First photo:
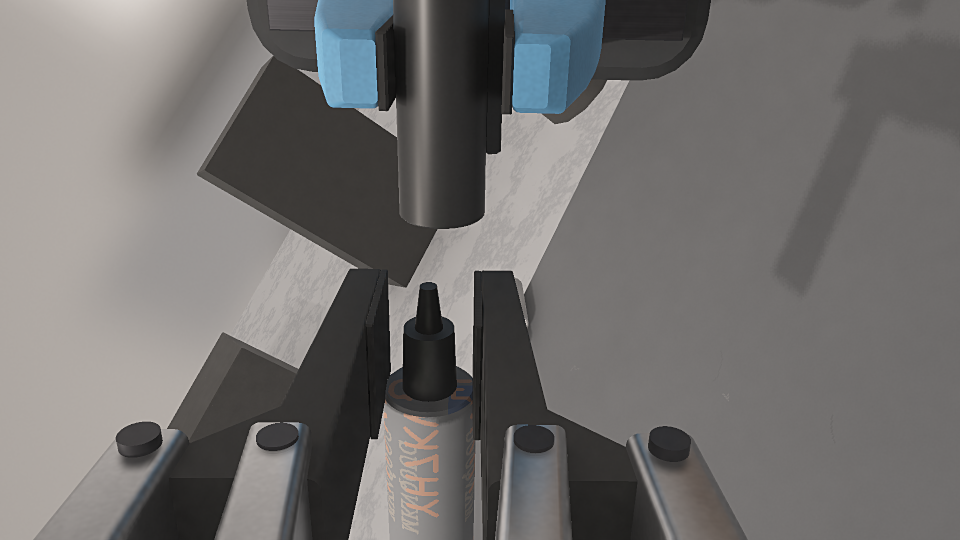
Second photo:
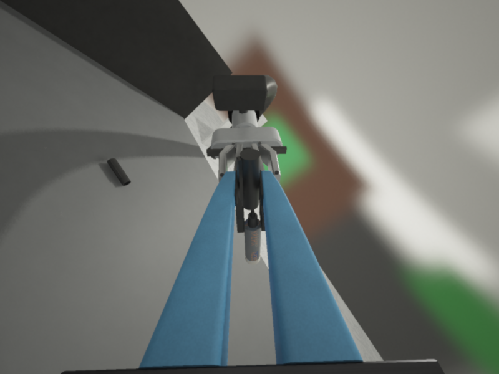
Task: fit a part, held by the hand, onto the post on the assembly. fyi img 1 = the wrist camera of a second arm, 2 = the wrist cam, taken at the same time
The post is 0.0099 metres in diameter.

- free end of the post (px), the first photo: (428, 286)
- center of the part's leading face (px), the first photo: (442, 213)
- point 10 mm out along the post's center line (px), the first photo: (427, 231)
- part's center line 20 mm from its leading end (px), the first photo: (441, 93)
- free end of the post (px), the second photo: (252, 209)
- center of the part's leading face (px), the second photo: (250, 204)
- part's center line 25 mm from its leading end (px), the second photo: (250, 181)
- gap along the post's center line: 11.4 mm
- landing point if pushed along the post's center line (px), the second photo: (250, 213)
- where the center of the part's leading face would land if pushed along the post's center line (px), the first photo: (442, 275)

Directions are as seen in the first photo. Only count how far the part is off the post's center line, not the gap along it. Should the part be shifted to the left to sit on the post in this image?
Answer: Yes

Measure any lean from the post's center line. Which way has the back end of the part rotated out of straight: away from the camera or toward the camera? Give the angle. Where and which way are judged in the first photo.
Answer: Away from the camera, 2°

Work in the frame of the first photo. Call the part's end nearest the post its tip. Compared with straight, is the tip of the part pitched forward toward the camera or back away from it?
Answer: The tip is pitched forward toward the camera.

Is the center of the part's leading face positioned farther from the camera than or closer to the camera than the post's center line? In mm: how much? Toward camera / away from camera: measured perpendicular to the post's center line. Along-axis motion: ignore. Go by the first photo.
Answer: 4.0 mm farther

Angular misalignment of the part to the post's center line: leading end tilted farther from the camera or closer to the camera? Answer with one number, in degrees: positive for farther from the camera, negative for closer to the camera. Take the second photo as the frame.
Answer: +1

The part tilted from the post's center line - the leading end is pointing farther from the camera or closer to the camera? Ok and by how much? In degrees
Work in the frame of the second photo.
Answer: 1° farther
